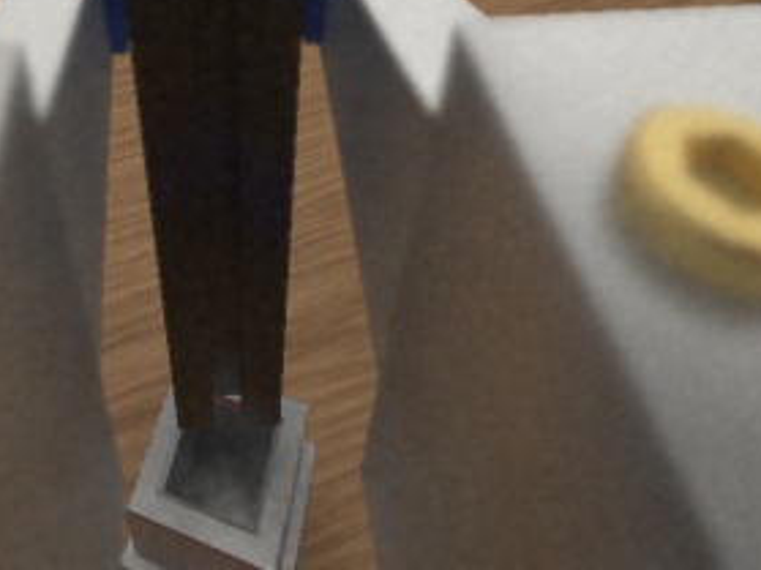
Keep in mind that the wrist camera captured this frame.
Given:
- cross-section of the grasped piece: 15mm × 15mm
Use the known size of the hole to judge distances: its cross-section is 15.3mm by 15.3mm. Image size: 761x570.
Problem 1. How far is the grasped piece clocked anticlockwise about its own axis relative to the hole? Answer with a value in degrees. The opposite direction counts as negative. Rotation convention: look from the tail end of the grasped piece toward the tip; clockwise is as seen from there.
21
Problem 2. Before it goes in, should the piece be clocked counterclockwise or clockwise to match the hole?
clockwise
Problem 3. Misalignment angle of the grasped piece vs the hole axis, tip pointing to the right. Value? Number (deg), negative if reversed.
0
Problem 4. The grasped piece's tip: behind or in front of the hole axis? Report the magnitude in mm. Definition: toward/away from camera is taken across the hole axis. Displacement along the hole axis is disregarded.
Behind, 3 mm
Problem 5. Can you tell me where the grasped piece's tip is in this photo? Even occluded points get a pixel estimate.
(225, 372)
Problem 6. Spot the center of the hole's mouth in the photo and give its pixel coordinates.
(221, 454)
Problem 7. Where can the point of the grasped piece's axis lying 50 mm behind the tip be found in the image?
(218, 168)
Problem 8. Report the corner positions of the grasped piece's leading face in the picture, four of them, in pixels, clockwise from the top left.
(177, 324), (268, 320), (279, 425), (178, 430)
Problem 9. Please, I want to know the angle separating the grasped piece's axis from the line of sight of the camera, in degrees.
24 degrees
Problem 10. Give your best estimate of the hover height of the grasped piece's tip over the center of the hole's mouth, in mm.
22 mm
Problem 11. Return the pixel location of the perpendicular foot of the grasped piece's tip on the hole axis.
(218, 393)
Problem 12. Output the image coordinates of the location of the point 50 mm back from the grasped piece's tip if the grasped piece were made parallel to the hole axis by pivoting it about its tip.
(218, 166)
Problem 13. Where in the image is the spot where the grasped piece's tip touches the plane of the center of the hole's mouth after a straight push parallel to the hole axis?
(227, 434)
